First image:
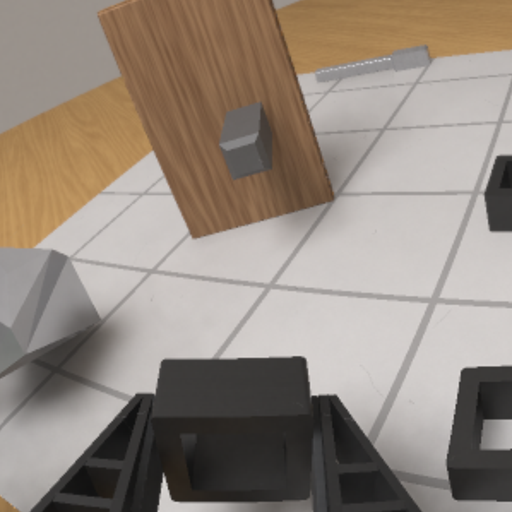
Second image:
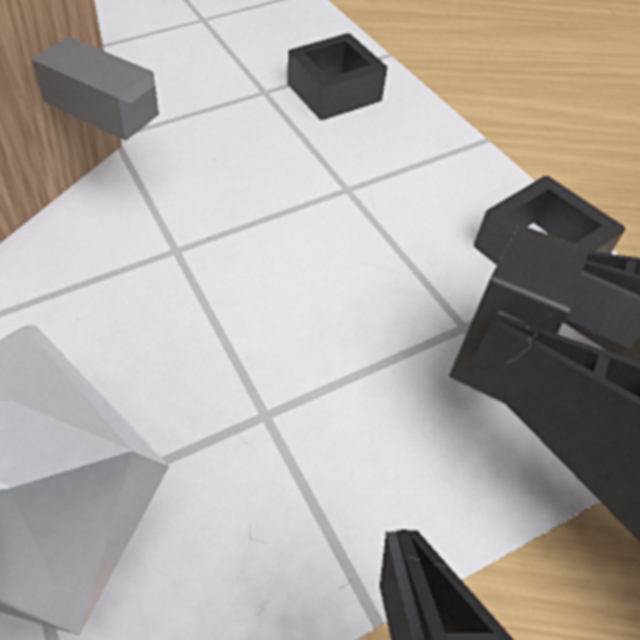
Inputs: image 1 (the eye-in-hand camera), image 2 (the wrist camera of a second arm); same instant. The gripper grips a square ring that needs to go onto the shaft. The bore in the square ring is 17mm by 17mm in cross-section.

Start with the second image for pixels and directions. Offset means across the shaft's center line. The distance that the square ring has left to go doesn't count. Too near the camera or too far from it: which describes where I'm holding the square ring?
Too far from it.
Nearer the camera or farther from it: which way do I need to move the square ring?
Nearer the camera.
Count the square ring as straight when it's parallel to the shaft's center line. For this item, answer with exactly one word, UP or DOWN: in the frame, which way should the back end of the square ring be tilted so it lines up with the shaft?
DOWN
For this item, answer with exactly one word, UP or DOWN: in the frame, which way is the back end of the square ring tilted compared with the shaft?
UP
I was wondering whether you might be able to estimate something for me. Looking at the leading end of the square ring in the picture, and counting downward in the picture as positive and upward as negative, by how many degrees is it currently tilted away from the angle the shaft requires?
+2.1°
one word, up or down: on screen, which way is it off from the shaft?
down
